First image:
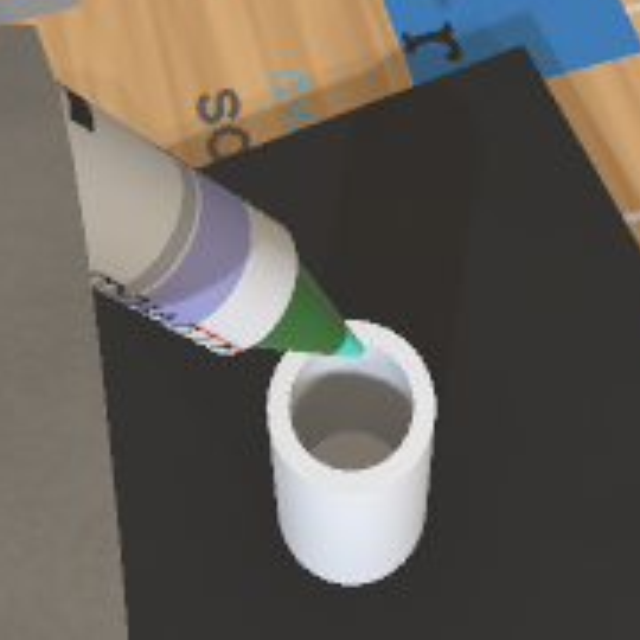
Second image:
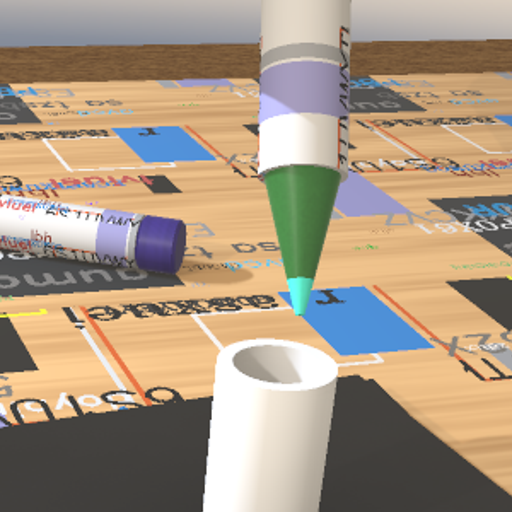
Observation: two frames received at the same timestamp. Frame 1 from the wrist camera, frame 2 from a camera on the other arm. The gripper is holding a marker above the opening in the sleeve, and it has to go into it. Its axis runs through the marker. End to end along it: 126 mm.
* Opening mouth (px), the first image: [351, 404]
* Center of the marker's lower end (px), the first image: [358, 351]
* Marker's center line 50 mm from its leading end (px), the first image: [116, 209]
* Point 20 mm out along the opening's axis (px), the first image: [350, 344]
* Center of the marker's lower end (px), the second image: [299, 315]
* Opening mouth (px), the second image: [277, 363]
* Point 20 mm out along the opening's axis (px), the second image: [289, 264]
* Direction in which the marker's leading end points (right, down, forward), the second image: [-0.03, 1.00, -0.05]
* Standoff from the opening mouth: 11 mm
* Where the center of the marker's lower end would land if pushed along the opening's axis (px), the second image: [293, 366]
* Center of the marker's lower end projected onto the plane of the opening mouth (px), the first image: [358, 382]

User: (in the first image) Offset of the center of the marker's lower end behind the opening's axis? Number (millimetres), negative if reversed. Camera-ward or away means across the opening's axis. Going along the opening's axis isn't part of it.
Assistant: 3

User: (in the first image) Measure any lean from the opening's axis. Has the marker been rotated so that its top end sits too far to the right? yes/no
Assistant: no

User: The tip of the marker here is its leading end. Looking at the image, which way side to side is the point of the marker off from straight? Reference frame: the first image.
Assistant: Right

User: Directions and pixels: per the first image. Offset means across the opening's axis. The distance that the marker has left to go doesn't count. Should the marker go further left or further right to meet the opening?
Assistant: left

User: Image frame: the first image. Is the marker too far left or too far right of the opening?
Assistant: right

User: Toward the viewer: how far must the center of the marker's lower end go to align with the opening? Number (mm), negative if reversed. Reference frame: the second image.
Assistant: -1

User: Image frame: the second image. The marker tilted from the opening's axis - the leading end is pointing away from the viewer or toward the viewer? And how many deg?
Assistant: Toward, 34°

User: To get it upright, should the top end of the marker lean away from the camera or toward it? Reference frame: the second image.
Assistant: toward
